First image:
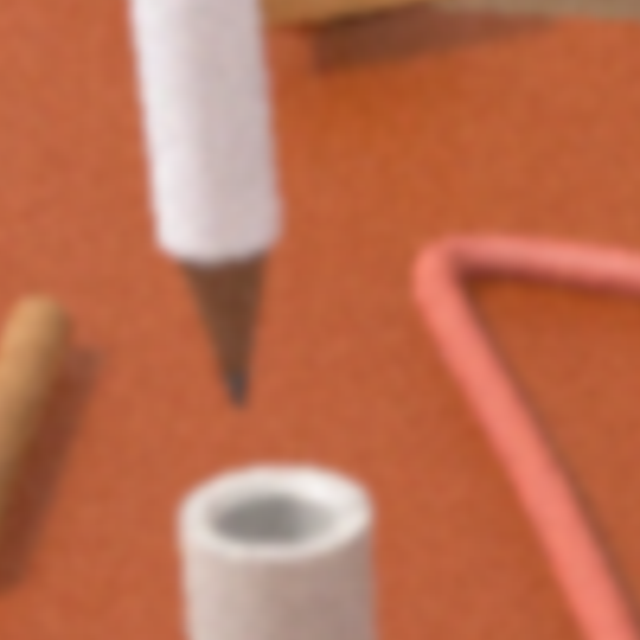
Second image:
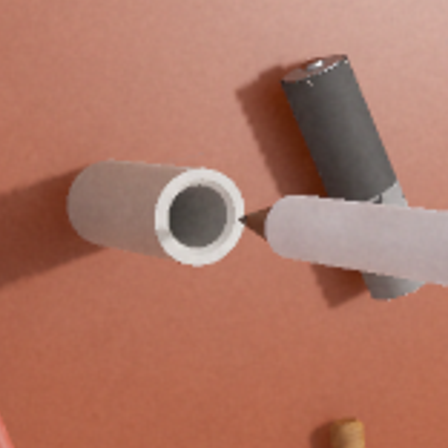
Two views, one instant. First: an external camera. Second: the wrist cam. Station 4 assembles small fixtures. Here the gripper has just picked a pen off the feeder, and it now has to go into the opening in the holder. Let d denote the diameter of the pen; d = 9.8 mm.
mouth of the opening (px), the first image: (275, 512)
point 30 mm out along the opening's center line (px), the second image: (288, 230)
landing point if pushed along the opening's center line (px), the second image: (214, 215)
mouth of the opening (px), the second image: (200, 216)

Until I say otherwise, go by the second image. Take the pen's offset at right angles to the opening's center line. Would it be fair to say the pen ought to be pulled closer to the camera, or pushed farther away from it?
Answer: pulled

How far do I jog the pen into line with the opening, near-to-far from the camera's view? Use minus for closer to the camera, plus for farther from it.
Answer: -2 mm
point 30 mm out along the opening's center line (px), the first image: (255, 187)
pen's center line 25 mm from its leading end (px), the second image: (325, 231)
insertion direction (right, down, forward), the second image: [-0.63, 0.00, 0.77]
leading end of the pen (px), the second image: (241, 219)
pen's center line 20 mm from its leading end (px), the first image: (215, 188)
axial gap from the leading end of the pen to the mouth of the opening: 10 mm

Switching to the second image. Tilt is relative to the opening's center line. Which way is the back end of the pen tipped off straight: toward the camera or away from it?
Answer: The back end is tipped away from the camera.

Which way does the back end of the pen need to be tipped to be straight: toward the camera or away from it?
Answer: The back end needs to be tipped toward the camera.
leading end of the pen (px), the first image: (239, 408)
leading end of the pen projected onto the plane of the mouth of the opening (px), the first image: (246, 510)

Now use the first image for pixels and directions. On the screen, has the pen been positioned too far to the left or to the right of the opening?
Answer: It has been positioned too far to the left.

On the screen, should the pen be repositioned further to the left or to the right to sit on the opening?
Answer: It should be repositioned further to the right.
